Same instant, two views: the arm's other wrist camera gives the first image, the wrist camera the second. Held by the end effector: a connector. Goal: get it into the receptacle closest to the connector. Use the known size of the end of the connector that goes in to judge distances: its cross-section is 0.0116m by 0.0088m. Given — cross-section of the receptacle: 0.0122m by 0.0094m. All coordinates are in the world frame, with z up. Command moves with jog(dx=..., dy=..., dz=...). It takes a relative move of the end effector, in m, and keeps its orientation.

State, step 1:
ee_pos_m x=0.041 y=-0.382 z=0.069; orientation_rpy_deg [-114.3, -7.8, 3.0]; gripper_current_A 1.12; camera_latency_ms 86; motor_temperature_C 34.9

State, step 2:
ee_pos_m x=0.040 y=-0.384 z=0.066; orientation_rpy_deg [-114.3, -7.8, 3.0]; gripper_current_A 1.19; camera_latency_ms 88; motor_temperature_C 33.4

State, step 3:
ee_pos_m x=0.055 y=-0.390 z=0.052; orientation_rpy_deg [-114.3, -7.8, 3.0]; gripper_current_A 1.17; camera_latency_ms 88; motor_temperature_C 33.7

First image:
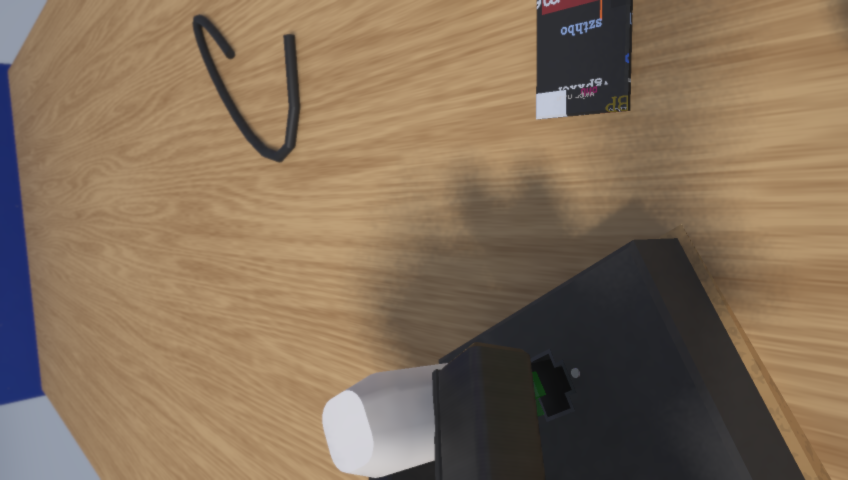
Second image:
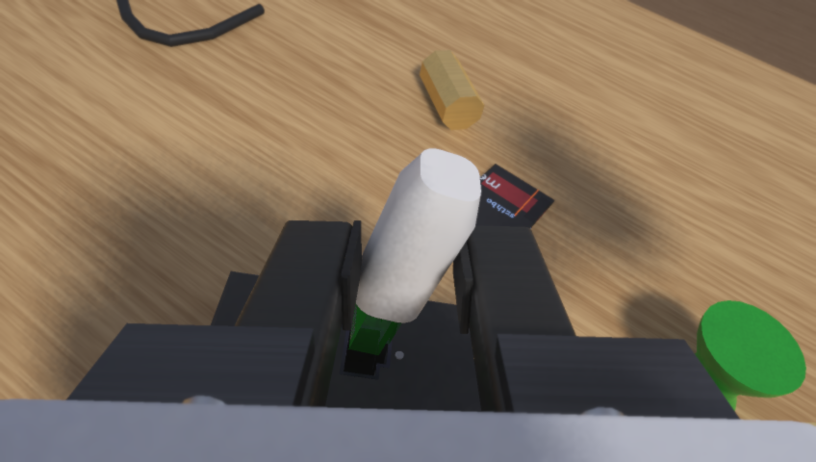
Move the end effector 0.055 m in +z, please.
jog(dx=0.000, dy=0.000, dz=0.055)
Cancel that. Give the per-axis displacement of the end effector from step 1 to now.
x=0.014 y=-0.008 z=-0.017
